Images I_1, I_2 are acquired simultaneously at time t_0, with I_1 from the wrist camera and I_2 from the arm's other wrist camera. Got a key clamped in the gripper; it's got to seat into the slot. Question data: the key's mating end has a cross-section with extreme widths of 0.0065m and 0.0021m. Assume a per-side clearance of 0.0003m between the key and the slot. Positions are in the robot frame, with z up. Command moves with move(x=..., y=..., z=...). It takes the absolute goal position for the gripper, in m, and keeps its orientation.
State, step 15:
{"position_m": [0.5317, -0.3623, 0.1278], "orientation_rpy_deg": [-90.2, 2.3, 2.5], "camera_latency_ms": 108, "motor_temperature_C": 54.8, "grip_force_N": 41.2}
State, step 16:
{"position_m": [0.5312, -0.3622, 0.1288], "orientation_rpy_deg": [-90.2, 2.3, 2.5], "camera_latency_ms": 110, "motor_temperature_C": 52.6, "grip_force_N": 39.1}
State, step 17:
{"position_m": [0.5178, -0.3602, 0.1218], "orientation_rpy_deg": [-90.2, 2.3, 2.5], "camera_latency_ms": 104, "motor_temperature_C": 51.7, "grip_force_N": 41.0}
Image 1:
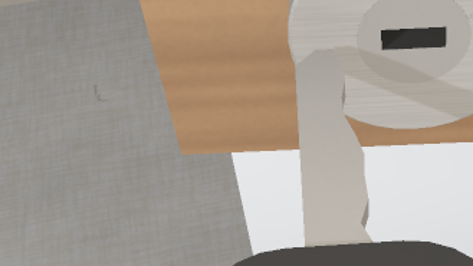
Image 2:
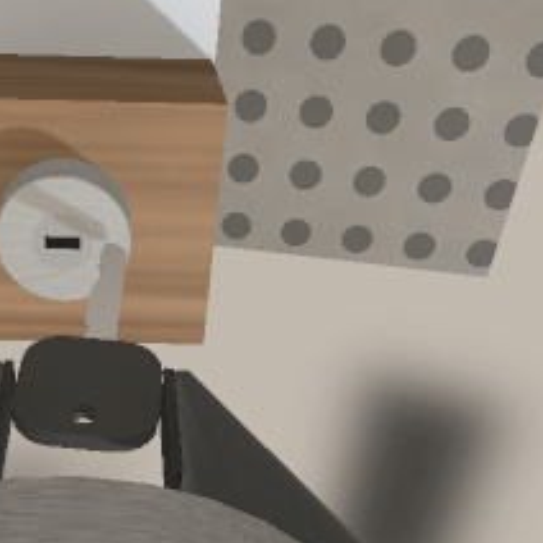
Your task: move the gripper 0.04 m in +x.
move(x=0.5578, y=-0.3602, z=0.1218)
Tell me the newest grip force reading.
41.0 N
